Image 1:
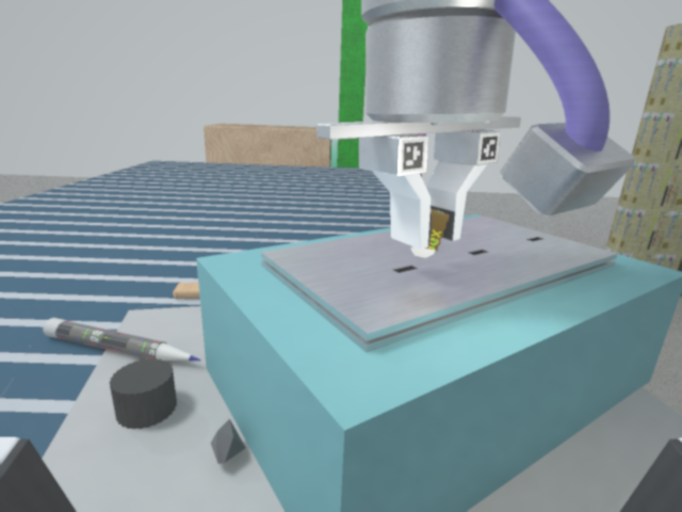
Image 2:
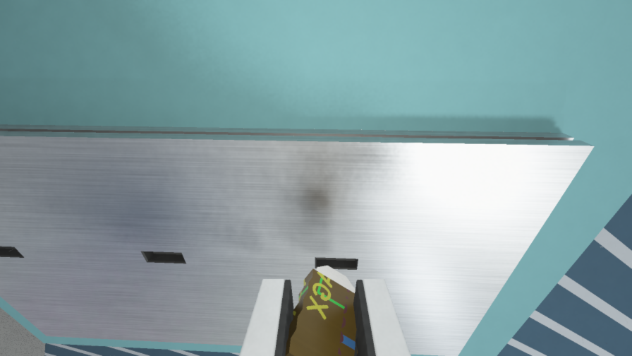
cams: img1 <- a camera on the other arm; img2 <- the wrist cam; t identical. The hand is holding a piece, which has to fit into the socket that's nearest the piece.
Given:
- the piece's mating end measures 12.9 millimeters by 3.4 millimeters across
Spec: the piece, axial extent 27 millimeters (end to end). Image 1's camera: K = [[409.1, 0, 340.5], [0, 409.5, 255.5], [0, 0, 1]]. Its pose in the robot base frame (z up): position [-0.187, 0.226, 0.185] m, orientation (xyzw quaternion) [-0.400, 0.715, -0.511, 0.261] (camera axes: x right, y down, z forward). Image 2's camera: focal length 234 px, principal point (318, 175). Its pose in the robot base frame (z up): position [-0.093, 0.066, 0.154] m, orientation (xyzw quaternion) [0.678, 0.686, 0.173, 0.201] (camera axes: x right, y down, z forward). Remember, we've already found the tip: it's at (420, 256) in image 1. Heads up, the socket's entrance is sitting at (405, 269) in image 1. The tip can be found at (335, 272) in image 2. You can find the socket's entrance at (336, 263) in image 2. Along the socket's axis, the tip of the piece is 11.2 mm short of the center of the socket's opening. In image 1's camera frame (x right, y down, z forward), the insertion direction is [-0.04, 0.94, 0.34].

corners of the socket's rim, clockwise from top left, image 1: (392, 269), (411, 265), (417, 268), (398, 272)
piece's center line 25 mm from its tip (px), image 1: (433, 213)
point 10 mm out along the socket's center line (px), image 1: (407, 253)
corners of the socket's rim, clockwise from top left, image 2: (316, 258), (357, 259), (355, 269), (316, 267)
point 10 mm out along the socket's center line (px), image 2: (336, 289)
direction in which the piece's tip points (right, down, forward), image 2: [0.22, -0.42, 0.88]
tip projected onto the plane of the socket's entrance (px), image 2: (334, 244)
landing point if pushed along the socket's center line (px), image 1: (418, 274)
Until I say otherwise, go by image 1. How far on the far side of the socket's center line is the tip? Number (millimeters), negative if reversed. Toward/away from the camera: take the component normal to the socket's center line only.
-6
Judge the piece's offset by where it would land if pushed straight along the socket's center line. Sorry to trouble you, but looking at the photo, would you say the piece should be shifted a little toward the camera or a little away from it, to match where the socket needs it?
away
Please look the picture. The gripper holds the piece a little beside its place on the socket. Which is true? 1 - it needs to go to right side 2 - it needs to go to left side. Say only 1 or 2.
2
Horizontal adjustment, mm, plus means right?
-8 mm
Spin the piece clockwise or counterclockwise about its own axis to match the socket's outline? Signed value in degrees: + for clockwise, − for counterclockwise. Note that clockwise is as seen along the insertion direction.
-28
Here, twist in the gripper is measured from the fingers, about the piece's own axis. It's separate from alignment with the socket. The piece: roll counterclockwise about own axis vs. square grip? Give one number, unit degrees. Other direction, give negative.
-29
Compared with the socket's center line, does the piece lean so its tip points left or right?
left
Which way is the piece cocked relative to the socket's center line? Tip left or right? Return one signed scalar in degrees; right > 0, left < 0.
-11
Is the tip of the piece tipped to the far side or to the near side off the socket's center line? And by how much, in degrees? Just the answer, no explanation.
near side, 4 deg
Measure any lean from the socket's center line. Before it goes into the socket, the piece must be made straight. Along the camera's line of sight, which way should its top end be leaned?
Toward the camera
